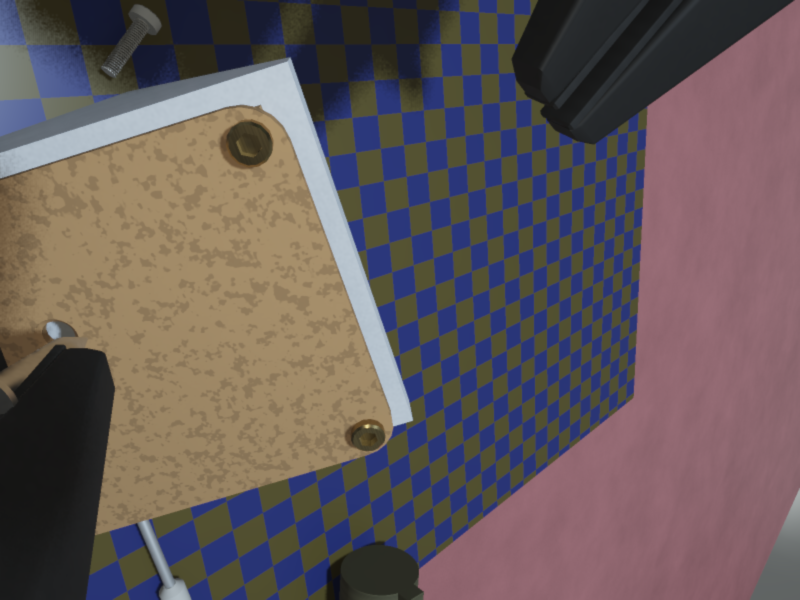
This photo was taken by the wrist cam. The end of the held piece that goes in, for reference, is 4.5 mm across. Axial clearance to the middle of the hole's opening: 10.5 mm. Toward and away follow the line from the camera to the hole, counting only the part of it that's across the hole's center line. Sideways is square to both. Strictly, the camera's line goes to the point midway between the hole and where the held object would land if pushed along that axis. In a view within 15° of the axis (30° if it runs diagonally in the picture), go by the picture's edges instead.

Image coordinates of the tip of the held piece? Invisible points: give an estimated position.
(85, 339)
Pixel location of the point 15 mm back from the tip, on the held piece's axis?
(34, 372)
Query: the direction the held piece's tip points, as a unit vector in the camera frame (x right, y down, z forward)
[-0.09, -0.22, 0.97]
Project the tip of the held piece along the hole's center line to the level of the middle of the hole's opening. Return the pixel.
(108, 306)
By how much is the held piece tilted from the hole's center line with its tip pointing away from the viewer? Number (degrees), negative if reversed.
10.7
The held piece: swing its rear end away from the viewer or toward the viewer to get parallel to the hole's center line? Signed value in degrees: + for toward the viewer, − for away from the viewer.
-10.7
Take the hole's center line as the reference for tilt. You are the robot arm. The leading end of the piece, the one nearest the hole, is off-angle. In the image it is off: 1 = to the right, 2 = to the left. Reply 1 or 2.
1
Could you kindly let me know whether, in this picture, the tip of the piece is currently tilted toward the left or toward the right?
The tip is tilted toward the right.
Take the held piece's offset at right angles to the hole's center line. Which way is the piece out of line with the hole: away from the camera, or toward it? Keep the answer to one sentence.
It is out of line toward the camera.
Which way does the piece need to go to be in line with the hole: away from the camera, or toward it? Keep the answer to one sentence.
It needs to go away from the camera.
